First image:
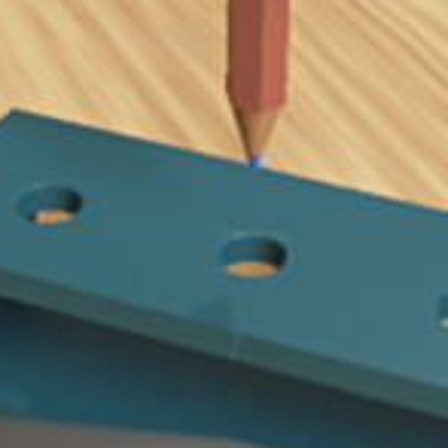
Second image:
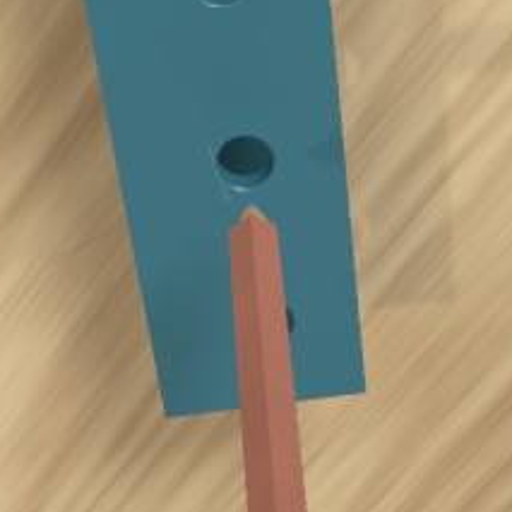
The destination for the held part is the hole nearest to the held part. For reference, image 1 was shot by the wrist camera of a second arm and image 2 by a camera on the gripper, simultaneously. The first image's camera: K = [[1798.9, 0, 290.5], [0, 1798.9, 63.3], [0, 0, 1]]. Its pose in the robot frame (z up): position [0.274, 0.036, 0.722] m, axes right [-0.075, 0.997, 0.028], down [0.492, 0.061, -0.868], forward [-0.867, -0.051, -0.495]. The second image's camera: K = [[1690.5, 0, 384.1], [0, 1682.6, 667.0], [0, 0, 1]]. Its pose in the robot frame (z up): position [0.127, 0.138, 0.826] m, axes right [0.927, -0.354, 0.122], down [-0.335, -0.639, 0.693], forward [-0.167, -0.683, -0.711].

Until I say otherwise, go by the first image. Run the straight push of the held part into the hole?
Yes. It's lined up and straight, so guide it straight in.
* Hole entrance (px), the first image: (251, 254)
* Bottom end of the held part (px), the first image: (254, 167)
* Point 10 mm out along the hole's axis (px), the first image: (253, 187)
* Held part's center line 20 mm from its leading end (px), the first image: (258, 20)
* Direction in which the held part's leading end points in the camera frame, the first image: [-0.03, 0.88, 0.47]
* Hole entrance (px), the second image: (245, 163)
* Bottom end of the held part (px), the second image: (251, 205)
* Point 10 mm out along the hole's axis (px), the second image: (249, 196)
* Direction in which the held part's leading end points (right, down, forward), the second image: [-0.10, -0.70, 0.71]
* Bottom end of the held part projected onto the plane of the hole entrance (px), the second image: (245, 162)
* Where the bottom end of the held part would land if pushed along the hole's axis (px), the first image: (252, 254)
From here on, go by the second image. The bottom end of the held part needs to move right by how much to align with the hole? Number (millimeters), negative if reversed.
0.0
